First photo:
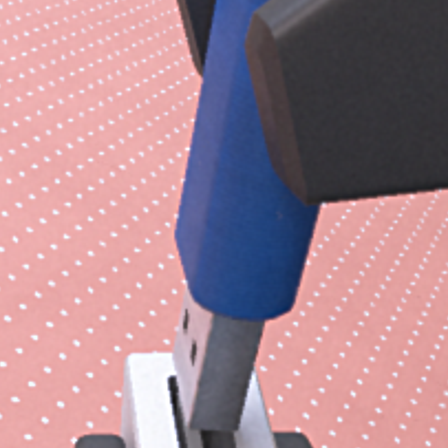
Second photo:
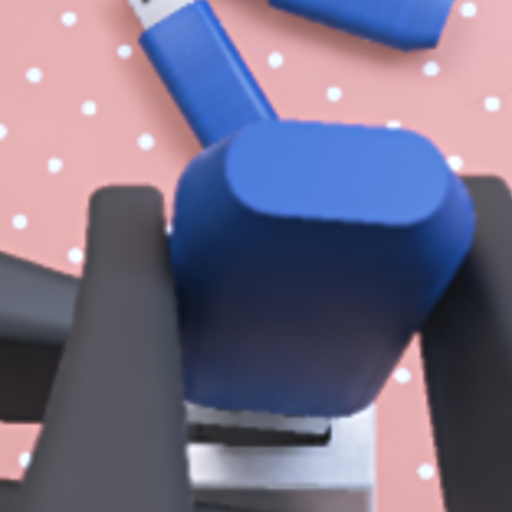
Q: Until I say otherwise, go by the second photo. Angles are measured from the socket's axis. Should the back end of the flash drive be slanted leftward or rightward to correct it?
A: It should be slanted leftward.
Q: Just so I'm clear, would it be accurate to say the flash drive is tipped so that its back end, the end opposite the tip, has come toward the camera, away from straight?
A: Yes
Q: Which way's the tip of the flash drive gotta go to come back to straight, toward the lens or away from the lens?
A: Toward
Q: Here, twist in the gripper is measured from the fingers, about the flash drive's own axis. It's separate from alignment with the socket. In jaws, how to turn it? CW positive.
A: -7°
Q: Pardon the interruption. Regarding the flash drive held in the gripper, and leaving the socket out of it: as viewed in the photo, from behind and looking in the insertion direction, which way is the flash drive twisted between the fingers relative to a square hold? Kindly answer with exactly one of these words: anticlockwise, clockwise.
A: clockwise
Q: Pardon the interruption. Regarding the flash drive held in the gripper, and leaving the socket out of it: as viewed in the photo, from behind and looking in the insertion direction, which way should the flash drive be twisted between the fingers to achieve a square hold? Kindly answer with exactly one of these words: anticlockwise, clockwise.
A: anticlockwise
